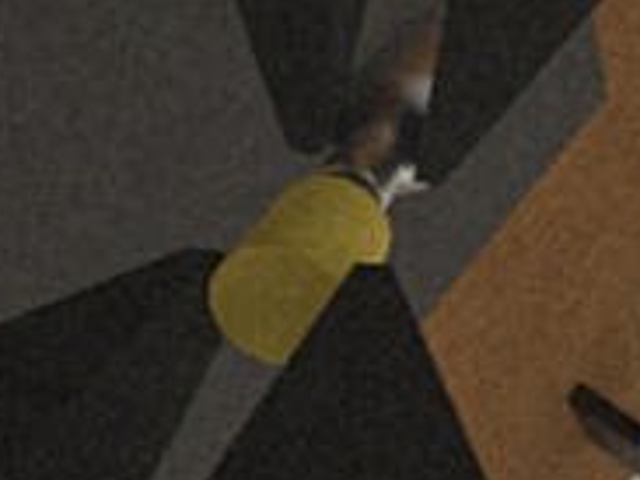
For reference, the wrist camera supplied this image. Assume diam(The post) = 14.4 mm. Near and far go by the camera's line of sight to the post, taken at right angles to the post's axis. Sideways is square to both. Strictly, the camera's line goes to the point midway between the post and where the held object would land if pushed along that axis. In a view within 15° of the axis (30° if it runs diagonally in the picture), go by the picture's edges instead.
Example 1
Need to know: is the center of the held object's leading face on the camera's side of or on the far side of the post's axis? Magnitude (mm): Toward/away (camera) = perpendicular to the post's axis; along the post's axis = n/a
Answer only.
Camera's side, 1.0 mm
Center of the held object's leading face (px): (331, 228)
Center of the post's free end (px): (343, 199)
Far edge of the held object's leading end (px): (303, 269)
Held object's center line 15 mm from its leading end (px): (301, 272)
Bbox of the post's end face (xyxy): [304, 164, 382, 234]
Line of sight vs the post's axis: 31°
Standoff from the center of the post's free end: 11.5 mm
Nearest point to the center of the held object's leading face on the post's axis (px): (322, 229)
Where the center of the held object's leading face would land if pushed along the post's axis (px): (352, 199)
